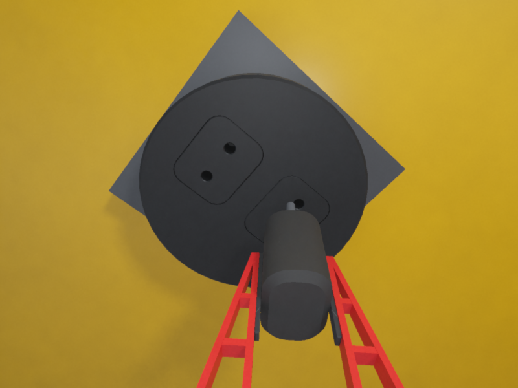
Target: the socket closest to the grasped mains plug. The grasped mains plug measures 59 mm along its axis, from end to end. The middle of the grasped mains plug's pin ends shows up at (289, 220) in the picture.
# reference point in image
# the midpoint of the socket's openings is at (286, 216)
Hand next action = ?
Tilt the grasped mains plug's tail end 3° right and 6° closer to the camera, pivoting on its leading end. Twist it 39° clockwise, as seen from its tail end. Shift the grasped mains plug 1.0 mm left. Then guide it straight in.
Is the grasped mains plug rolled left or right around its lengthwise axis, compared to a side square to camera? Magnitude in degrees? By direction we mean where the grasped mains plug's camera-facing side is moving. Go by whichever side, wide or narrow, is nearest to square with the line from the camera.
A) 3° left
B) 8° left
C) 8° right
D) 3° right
C
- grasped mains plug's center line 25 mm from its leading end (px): (291, 251)
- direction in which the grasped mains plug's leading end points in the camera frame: [0.04, -0.50, 0.87]
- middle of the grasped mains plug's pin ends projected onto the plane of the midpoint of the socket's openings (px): (288, 216)
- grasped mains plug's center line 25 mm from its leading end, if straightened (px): (293, 246)
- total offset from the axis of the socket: 1.0 mm
